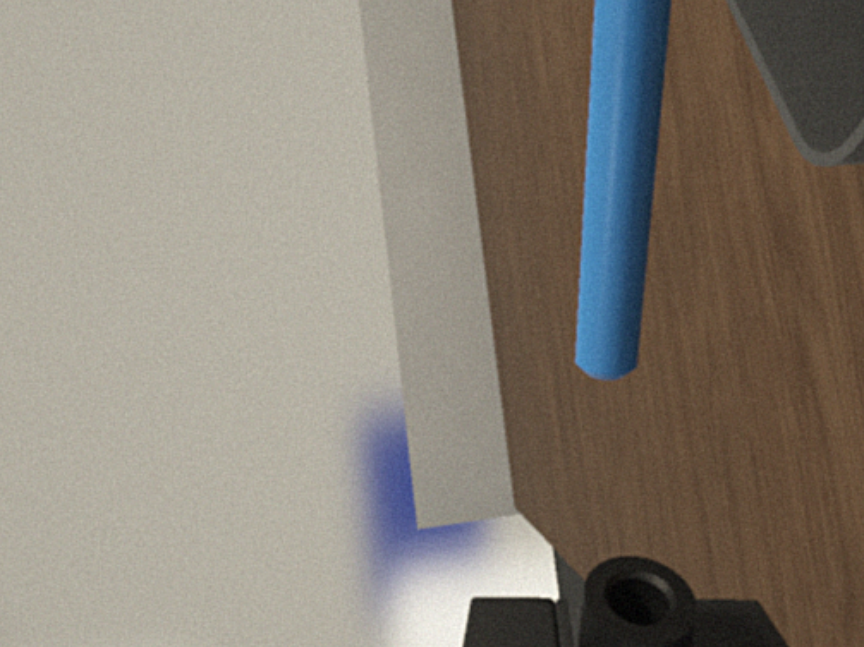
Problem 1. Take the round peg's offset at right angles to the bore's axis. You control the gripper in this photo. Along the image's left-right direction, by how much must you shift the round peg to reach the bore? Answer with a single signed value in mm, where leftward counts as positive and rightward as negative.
-5 mm

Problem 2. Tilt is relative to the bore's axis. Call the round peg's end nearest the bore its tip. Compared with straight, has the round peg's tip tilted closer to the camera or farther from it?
Closer to the camera.

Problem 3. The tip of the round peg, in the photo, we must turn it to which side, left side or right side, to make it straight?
left

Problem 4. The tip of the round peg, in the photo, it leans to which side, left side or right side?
right

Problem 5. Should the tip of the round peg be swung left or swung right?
It should be swung left.

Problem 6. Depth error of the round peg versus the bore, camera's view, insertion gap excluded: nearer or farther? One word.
farther

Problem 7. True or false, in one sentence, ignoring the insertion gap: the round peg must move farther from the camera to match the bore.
False, it must not move farther from the camera.
